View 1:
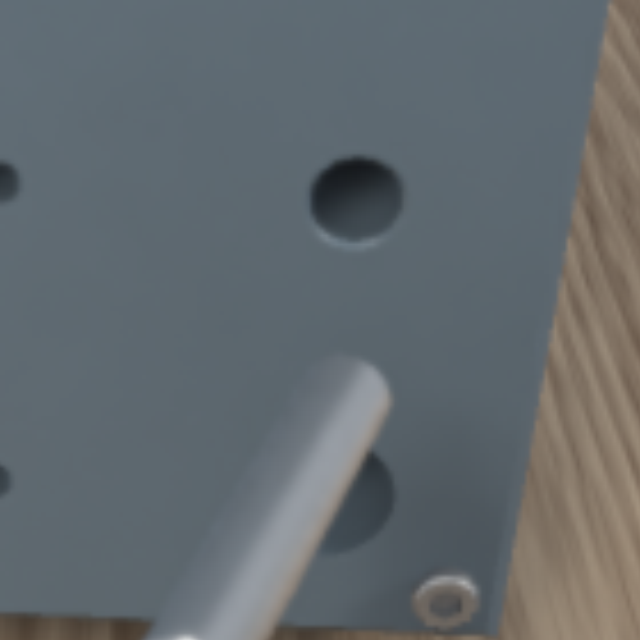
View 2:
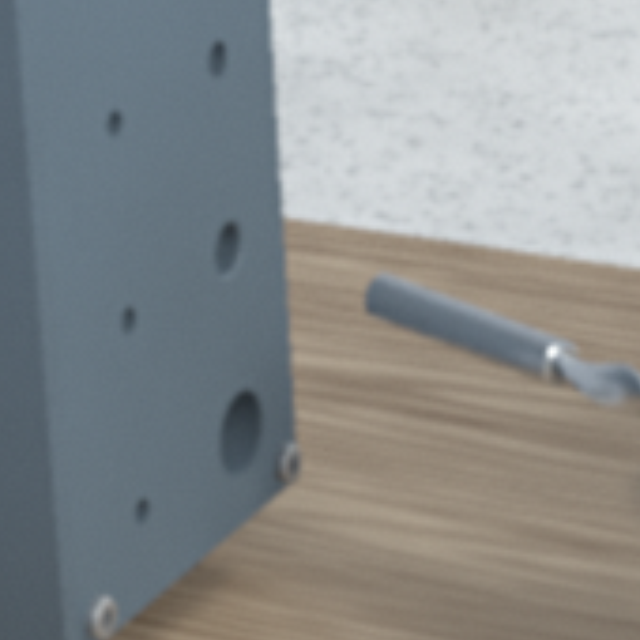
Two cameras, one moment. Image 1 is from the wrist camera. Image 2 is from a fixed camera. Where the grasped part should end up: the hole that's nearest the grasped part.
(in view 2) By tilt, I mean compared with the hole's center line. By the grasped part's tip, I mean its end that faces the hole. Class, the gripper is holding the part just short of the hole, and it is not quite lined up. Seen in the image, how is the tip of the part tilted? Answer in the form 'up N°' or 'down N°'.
up 8.8°
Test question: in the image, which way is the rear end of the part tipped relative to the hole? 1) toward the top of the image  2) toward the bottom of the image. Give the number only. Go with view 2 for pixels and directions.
2
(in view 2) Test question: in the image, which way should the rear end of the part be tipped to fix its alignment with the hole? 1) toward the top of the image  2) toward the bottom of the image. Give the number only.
1
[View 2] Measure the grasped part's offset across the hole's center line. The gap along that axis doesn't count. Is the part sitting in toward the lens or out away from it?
in
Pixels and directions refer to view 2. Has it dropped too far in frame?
Yes
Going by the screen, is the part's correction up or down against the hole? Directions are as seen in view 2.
The correction is up on the screen.
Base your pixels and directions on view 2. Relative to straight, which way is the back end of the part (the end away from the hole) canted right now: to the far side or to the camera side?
Camera side
